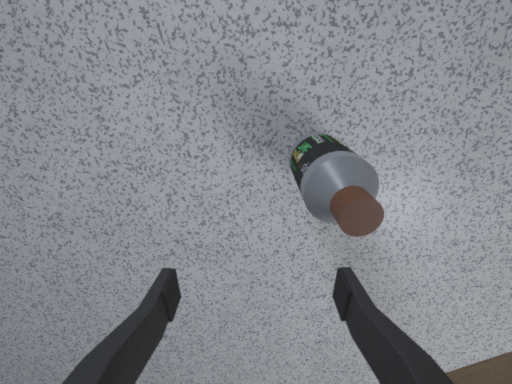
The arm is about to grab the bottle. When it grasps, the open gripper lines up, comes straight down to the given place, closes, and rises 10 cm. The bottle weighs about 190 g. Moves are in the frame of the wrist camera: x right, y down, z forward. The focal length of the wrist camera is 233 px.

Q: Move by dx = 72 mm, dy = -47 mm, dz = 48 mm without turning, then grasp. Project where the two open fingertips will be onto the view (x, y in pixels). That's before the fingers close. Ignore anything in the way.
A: (304, 189) and (414, 189)

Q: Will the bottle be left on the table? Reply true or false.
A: false

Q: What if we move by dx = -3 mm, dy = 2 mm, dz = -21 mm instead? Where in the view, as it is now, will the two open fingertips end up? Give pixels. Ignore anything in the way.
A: (155, 307) and (344, 306)

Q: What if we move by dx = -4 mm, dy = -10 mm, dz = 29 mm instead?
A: (187, 248) and (311, 247)

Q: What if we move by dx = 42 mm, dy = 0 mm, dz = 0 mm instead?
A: (264, 282) and (419, 281)

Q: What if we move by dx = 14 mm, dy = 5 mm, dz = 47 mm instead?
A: (220, 263) and (331, 262)

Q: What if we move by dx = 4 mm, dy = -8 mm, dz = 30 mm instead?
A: (202, 251) and (325, 250)

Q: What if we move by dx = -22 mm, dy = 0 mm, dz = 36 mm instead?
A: (163, 260) and (281, 260)

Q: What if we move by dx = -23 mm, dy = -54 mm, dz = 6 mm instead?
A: (138, 174) and (286, 173)

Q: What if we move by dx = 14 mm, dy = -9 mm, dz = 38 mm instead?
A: (218, 246) and (335, 245)
